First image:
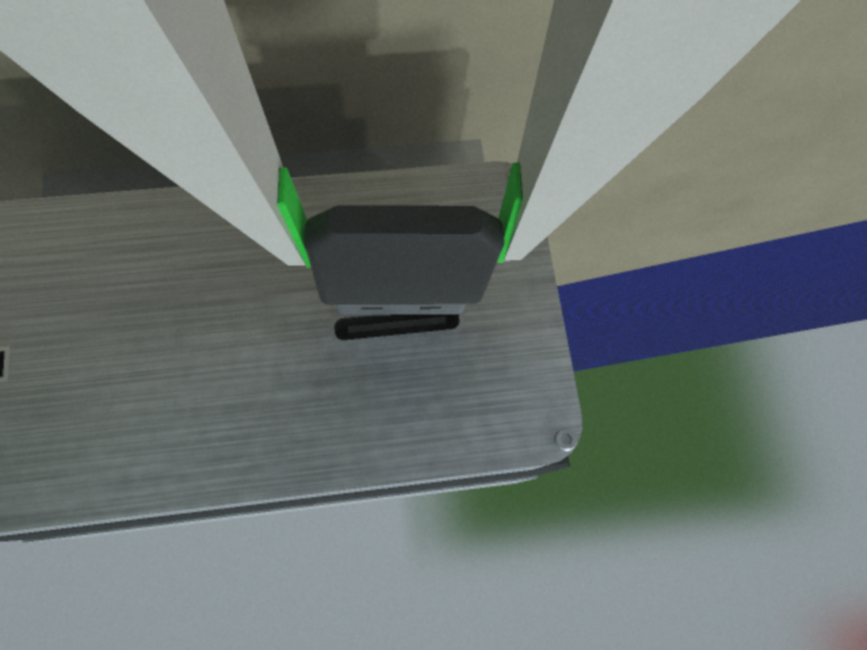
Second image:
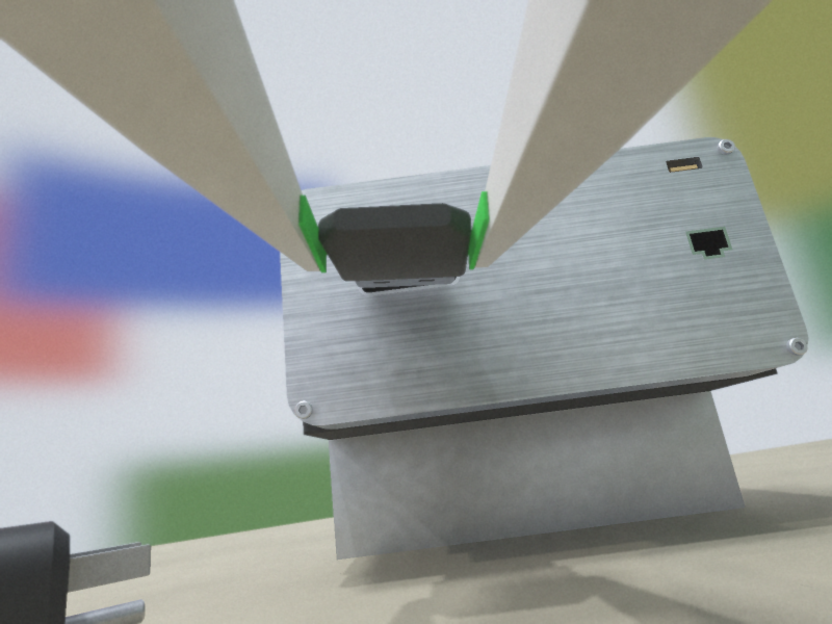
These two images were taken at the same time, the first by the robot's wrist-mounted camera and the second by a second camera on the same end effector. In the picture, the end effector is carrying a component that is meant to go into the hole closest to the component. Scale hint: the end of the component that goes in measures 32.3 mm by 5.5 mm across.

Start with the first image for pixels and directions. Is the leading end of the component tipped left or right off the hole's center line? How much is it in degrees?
left, 1°
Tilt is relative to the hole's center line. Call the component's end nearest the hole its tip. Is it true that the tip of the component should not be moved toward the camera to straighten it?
Yes
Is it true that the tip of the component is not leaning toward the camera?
No
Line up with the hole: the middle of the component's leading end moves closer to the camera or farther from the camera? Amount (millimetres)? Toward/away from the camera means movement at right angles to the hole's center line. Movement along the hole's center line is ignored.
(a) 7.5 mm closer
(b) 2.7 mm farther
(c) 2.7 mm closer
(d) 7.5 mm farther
c
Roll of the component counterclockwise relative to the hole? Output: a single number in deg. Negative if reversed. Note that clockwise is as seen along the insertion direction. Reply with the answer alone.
-5
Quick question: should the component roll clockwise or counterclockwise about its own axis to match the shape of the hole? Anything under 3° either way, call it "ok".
counterclockwise
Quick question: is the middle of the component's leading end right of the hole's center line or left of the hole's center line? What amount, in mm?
right, 0.7 mm
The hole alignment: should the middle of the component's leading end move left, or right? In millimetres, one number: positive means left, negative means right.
0.7
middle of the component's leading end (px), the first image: (400, 304)
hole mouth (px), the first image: (397, 323)
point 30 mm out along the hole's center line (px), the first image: (398, 284)
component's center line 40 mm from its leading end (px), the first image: (405, 233)
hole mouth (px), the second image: (408, 279)
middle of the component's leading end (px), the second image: (405, 278)
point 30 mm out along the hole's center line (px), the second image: (403, 242)
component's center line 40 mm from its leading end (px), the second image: (394, 226)
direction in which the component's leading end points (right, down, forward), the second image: [0.05, 0.26, 0.97]
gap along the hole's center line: 8.2 mm
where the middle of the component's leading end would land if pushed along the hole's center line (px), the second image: (406, 286)
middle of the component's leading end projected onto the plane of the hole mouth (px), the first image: (400, 314)
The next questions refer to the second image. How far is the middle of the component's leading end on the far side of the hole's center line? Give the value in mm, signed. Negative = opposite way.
-2.5
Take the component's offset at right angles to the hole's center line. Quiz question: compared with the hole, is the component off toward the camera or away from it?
Toward it
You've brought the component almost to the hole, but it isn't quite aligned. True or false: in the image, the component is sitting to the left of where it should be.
True
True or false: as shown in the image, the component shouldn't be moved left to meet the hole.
True
